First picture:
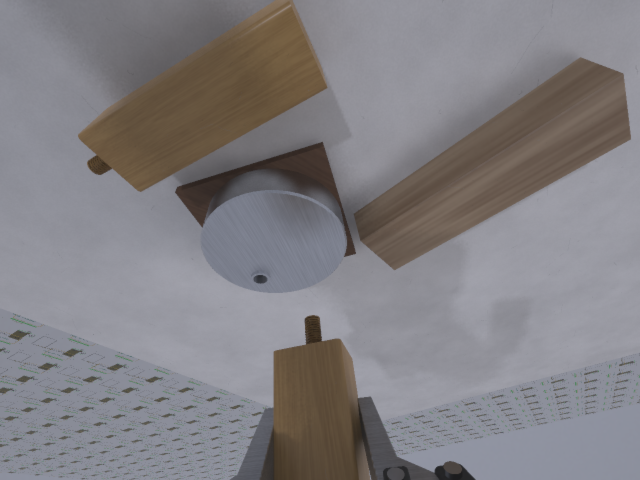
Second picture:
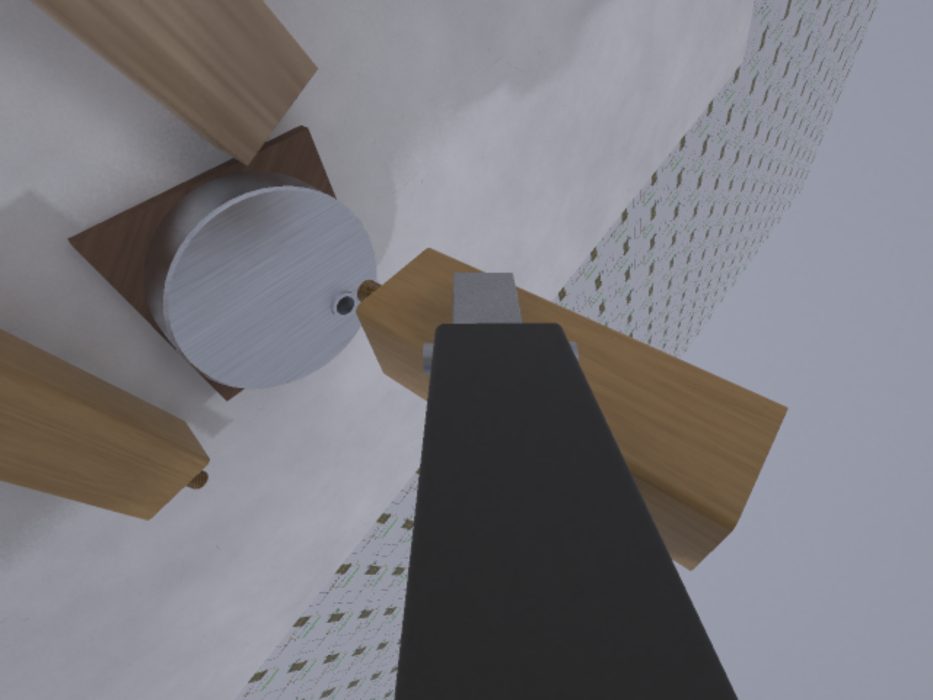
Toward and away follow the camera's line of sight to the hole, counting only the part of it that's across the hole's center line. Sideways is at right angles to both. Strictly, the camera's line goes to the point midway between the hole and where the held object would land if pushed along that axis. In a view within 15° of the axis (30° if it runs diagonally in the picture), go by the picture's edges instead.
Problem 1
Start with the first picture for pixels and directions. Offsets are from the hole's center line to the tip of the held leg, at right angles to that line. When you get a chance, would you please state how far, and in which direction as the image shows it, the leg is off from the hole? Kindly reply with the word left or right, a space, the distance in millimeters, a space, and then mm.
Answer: right 28.2 mm

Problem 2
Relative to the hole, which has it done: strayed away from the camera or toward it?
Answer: toward

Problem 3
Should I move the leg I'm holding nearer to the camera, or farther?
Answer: I should move it farther.

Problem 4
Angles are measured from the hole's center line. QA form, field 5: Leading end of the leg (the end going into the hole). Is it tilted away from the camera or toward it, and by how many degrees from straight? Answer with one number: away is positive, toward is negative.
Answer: -5°

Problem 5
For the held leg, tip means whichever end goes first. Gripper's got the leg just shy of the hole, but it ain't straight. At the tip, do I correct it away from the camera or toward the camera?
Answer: Away
